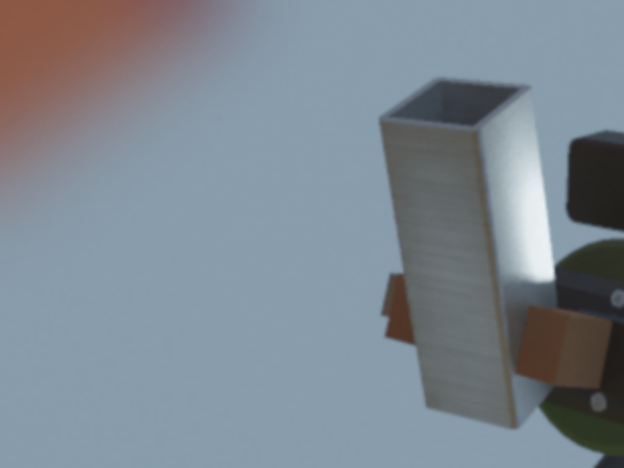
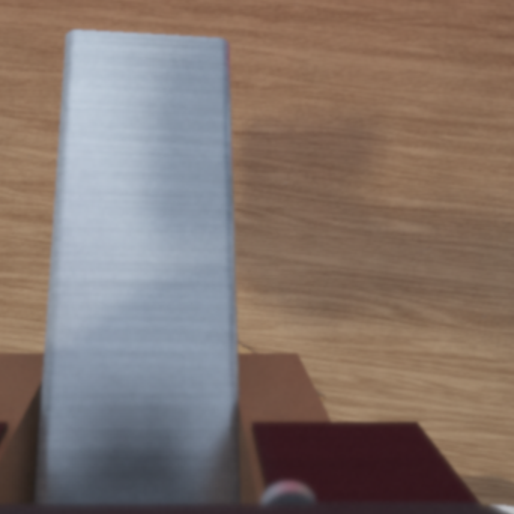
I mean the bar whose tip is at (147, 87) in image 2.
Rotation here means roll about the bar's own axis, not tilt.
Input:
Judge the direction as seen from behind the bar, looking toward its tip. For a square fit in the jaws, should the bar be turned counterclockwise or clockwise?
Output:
counterclockwise
